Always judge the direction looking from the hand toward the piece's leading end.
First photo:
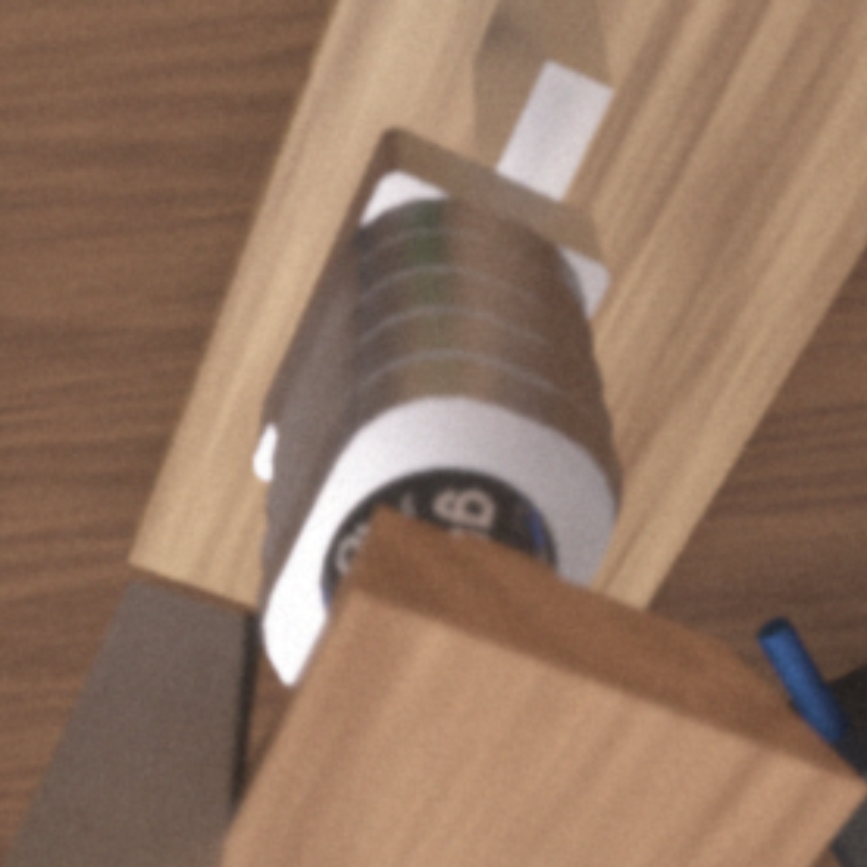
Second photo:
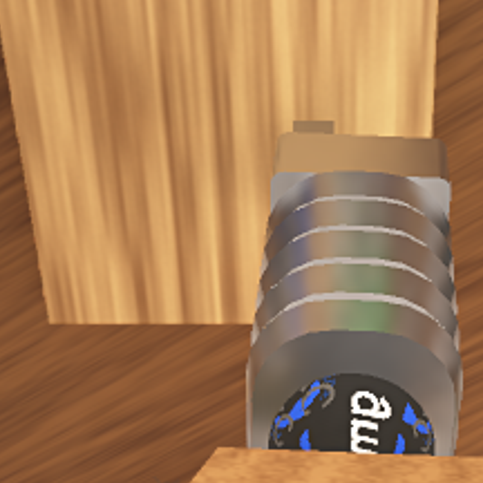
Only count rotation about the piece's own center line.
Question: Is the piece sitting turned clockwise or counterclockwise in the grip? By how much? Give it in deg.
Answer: Clockwise, 2°
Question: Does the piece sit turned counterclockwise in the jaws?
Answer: No
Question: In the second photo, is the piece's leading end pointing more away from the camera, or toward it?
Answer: Away
